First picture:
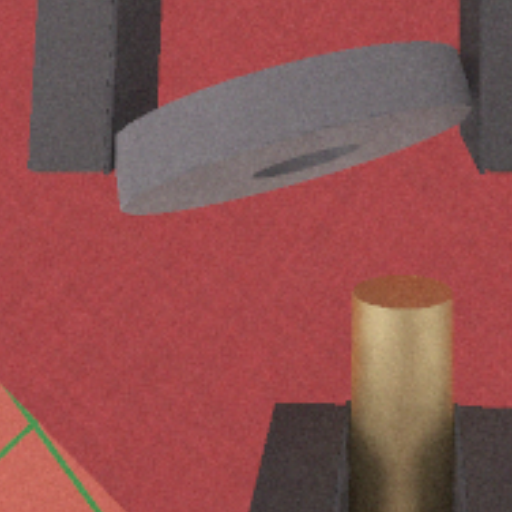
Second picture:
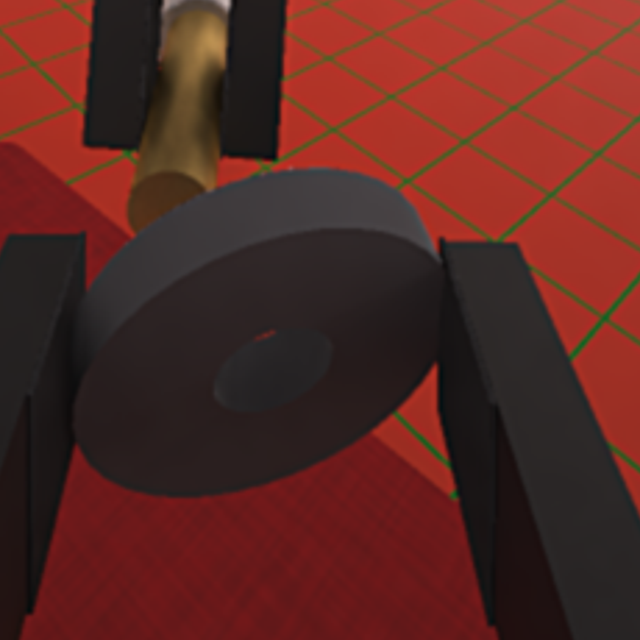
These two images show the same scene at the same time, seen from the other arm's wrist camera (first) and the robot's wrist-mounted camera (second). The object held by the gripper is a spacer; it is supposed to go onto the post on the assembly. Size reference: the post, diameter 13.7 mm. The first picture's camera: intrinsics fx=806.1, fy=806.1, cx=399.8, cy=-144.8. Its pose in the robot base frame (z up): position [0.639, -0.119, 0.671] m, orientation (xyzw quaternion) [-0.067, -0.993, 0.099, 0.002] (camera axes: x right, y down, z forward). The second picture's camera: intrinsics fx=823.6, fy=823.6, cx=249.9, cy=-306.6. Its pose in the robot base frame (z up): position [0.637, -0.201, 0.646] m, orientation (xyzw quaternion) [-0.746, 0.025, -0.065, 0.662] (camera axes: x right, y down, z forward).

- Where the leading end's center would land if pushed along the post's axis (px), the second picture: (258, 211)
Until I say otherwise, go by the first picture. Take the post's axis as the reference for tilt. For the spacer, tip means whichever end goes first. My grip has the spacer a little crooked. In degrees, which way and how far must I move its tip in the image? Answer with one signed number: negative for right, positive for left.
16°
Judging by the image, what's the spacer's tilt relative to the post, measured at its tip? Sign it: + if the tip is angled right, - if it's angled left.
16°
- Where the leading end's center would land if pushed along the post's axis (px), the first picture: (302, 292)
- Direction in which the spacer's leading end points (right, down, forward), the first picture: [0.27, 0.86, -0.42]
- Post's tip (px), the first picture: (403, 291)
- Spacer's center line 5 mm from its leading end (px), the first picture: (298, 126)
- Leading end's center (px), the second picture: (257, 302)
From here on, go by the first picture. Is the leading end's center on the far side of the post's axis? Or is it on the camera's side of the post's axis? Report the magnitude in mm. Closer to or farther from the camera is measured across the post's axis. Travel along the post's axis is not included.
Camera's side, 0.3 mm
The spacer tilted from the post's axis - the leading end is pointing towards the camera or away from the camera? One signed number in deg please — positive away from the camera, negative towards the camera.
-16
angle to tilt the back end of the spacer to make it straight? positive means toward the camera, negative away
+16°
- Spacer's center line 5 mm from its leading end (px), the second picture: (267, 342)
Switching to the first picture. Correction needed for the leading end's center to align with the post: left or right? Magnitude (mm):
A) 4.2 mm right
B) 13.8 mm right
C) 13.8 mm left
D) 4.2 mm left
B
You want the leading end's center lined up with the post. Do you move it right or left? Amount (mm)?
Right, 13.8 mm
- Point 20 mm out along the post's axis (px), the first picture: (405, 138)
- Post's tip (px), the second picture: (170, 211)
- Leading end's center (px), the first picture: (306, 161)
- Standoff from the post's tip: 16.9 mm
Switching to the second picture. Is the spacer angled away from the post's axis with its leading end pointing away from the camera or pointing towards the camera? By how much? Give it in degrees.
Towards, 15°
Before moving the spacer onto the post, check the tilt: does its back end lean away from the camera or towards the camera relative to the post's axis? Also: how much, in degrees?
Away, 15°
